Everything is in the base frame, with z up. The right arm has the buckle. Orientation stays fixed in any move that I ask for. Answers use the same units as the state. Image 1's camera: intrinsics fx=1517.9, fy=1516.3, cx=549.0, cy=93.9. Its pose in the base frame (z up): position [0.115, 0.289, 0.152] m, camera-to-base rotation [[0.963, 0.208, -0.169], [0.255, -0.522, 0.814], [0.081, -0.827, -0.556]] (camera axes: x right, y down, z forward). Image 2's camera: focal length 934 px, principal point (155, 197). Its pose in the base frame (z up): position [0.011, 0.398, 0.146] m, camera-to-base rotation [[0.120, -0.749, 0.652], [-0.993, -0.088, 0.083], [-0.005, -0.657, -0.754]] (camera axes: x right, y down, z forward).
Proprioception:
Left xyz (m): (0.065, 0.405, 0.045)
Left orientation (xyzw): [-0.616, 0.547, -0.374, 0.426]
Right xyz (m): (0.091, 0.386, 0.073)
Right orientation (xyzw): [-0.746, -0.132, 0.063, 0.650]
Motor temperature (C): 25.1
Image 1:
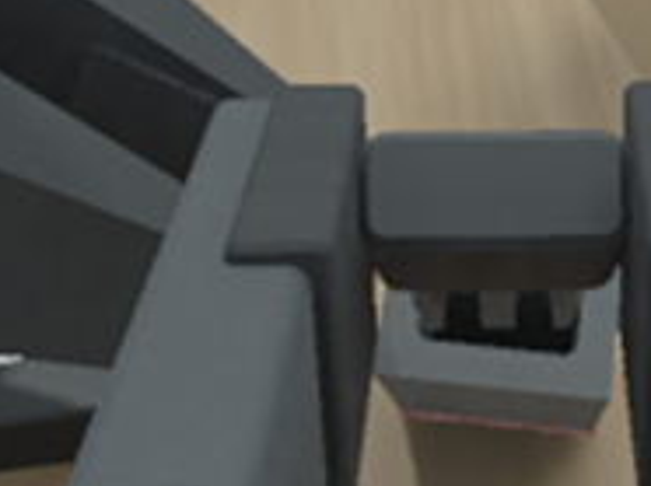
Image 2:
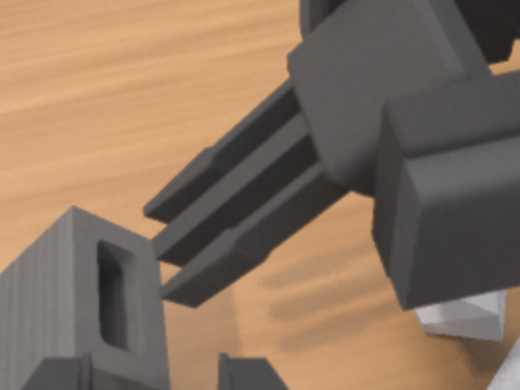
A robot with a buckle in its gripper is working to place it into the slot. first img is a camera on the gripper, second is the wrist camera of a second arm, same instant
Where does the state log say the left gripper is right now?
(0.065, 0.405, 0.045)
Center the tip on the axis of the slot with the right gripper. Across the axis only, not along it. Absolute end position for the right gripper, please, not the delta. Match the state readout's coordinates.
(0.091, 0.386, 0.073)
